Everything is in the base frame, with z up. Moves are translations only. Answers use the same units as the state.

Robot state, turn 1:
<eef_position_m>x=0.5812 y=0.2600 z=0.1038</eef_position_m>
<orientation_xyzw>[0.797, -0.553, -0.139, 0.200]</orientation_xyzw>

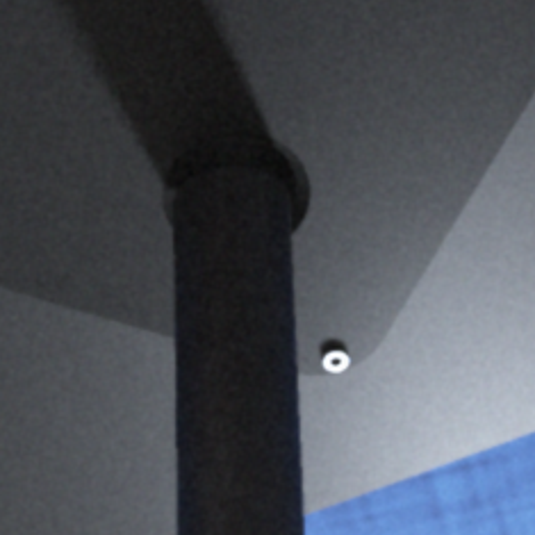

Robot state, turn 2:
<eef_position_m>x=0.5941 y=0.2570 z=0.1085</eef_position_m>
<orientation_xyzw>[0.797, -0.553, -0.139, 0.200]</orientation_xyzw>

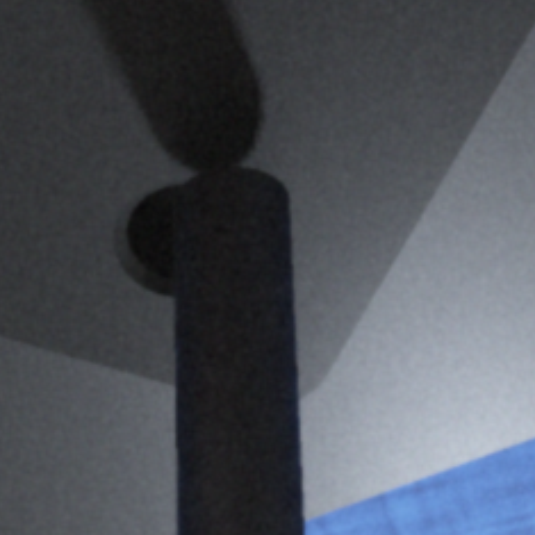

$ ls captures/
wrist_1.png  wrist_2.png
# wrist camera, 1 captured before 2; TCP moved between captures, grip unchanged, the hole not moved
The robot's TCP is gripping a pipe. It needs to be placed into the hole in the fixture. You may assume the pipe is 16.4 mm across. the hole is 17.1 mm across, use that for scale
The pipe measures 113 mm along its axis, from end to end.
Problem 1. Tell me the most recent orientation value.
[0.797, -0.553, -0.139, 0.200]
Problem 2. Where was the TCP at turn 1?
x=0.5812 y=0.2600 z=0.1038
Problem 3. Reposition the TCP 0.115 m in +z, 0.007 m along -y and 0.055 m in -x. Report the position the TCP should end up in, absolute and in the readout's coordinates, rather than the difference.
x=0.5391 y=0.2500 z=0.2235
